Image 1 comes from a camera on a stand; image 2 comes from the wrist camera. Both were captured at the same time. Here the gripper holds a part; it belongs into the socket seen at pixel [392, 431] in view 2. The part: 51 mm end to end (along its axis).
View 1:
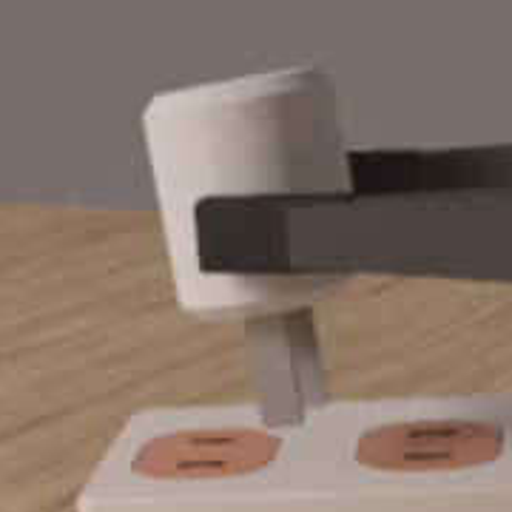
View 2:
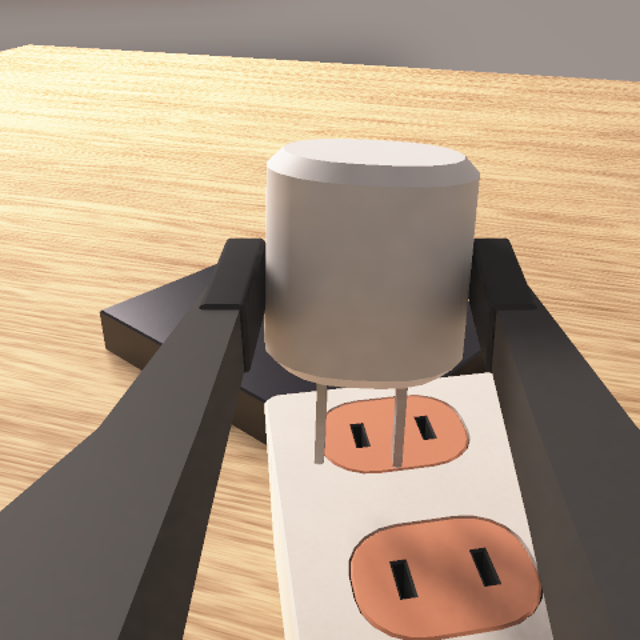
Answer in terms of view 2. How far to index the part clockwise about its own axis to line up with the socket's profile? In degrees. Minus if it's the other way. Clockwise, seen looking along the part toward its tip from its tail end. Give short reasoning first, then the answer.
Across its tip, its midline runs from (315, 455) to (401, 458)
Matched to the socket, that would run from (315, 459) to (399, 454)
So it's rolled about 11° clockwise
Answer: -11
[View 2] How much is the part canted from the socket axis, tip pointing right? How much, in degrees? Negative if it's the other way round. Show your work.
Tip at (358, 457)
50 mm back along its center line: (374, 156)
If it were straight, that would be at (356, 166)
The difference has a component of 17.3 px right
At about 7.05 px/mm, that's 17.3 / 7.05 = 2.5 mm
Its tail end leans asin(2.5 / 50) = 3° that way, so its tip points left
Answer: -3
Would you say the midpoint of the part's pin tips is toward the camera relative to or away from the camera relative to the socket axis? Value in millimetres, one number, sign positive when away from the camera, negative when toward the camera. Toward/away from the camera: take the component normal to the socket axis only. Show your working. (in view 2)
View 2: tip at (358, 457), socket at (392, 431)
View 1: tip at (297, 417), socket at (207, 452)
Let g be the gap along the axis, d the offset away from view 2's camera, and s the offset to the right in view 2
s ≈ -6.1 mm
In view 2 it looks -4.3 mm out along the axis: 0.8 g + 0.6 d + 0.01 s = -4.3
In view 1 it looks 14.2 mm across the axis (right is positive): -0.93 d + 0.37 s = 14.2
Solving: g = 8.0 mm, d = -17.7 mm
Answer: -17.7
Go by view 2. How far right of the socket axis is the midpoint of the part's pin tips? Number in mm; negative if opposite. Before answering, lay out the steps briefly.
Tip at (358, 457), socket at (392, 431)
Gap along the axis ≈ 7.9 mm
Pushed straight in, it lands at (358, 494)
Its miss has a component of 33.9 px left
Scale that way ≈ 5.56 px/mm
Offset = 33.9 / 5.56 = 6.1 mm
Answer: -6.1
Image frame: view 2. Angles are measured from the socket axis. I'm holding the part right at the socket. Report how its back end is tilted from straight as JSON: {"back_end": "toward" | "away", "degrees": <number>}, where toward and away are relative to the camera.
{"back_end": "away", "degrees": 7}
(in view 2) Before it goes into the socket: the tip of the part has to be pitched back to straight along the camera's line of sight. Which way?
Away from the lens
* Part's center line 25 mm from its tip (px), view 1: (267, 255)
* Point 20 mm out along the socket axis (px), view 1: (196, 329)
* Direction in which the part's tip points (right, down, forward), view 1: [0.17, 0.95, 0.27]
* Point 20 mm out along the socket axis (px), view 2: (394, 340)
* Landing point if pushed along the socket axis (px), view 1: (300, 466)
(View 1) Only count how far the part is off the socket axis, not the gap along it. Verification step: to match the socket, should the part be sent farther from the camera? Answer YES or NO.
YES
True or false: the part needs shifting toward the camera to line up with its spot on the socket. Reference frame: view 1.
False
